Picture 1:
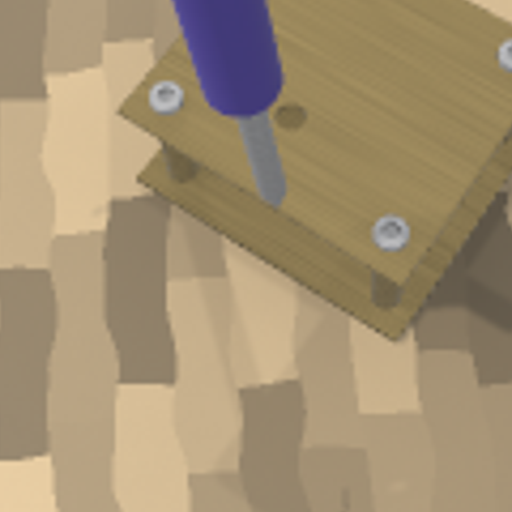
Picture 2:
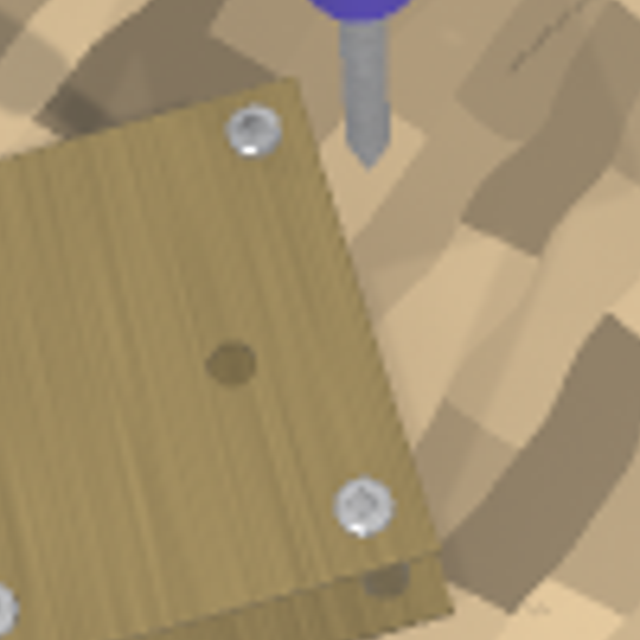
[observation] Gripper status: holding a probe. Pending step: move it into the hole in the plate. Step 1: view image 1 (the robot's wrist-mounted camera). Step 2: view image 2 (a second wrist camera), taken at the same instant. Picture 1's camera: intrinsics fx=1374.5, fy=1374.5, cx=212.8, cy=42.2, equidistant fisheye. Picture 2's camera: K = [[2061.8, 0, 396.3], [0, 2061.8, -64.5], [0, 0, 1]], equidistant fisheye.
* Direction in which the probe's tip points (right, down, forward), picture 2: [0.01, 0.52, 0.85]
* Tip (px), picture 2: (369, 167)
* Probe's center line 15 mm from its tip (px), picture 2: (365, 91)
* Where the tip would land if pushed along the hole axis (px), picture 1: (280, 239)
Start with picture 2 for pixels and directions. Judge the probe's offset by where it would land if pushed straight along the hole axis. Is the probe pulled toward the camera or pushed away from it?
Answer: pushed
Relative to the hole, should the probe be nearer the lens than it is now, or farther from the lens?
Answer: Nearer
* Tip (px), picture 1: (277, 205)
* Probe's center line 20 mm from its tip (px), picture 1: (259, 140)
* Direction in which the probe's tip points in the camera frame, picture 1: [0.15, 0.50, 0.85]
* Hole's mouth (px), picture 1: (291, 117)
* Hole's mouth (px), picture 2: (232, 364)
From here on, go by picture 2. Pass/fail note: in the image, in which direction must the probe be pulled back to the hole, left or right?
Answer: Left
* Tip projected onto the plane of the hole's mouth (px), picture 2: (380, 219)
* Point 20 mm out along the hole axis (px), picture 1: (285, 46)
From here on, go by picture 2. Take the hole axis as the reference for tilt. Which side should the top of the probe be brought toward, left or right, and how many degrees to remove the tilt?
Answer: Left, 3°
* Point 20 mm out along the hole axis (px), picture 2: (197, 279)
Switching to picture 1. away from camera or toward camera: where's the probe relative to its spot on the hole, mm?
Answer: toward camera, 20 mm
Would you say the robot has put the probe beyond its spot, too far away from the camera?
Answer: No
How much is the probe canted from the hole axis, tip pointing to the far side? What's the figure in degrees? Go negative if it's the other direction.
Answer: 1
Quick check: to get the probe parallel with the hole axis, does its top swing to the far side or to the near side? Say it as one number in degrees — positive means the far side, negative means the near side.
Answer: 1
